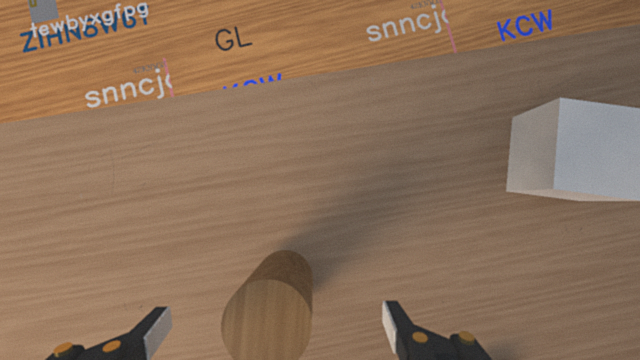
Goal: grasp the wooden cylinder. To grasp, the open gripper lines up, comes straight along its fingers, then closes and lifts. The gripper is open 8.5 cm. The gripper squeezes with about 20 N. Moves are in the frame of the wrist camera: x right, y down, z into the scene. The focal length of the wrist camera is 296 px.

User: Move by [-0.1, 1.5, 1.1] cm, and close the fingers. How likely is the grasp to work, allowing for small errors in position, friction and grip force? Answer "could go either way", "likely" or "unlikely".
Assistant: could go either way

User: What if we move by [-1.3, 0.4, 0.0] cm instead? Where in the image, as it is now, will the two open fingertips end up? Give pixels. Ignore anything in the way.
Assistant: [140, 325] and [351, 319]

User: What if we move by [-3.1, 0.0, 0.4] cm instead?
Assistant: [102, 312] and [307, 307]

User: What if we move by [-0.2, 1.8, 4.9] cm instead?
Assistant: [210, 309] and [360, 305]

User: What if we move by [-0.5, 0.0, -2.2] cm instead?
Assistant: [123, 348] and [383, 340]

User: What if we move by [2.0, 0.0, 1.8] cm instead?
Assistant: [235, 298] and [417, 294]
